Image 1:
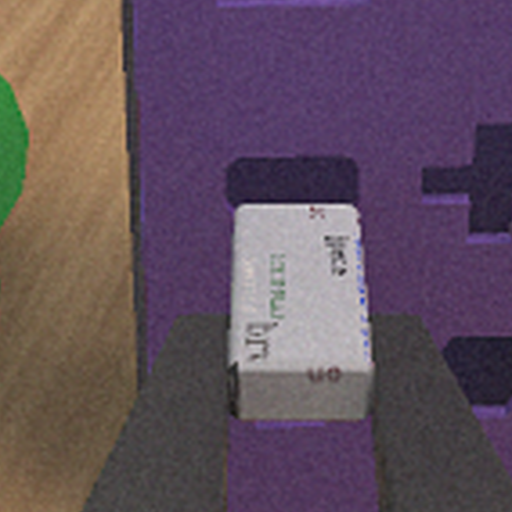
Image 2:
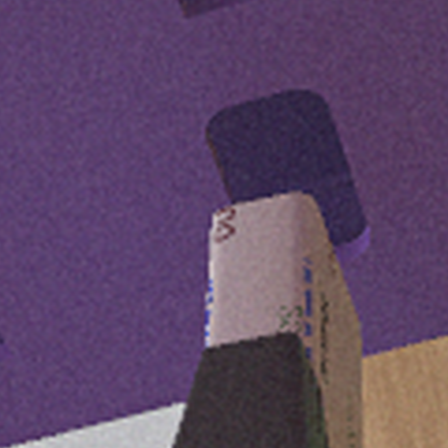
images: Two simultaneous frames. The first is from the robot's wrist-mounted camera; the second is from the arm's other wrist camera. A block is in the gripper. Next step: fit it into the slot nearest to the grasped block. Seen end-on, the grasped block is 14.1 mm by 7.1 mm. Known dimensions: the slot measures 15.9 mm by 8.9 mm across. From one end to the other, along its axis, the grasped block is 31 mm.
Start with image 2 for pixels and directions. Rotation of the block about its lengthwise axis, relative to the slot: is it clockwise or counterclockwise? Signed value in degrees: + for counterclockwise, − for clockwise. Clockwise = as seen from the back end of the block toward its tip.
0

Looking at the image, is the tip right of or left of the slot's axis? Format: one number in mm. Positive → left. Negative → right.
0.7

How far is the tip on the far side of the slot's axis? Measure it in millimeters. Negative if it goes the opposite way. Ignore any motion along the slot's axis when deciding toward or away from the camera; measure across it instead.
0.1
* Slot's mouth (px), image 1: (292, 188)
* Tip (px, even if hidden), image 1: (296, 228)
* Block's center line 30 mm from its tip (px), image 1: (300, 386)
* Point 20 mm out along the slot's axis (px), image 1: (300, 291)
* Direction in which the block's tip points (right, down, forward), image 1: [0.00, -0.40, 0.92]
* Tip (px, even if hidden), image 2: (288, 270)
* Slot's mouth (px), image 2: (290, 186)
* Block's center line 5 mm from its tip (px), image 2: (288, 321)
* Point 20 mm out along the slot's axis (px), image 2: (309, 374)
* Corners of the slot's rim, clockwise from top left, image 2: (196, 115), (320, 81), (377, 253), (262, 283)
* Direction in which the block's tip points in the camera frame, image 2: [0.00, -0.71, 0.70]
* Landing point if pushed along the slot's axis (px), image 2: (281, 189)
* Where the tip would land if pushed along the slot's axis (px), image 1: (292, 183)

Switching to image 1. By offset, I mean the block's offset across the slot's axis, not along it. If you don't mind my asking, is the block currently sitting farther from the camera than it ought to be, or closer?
closer

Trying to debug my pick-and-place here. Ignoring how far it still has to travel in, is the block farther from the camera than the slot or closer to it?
Closer

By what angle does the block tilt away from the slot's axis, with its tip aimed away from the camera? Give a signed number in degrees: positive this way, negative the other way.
5

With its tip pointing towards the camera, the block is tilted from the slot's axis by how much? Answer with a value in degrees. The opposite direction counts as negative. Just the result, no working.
-5
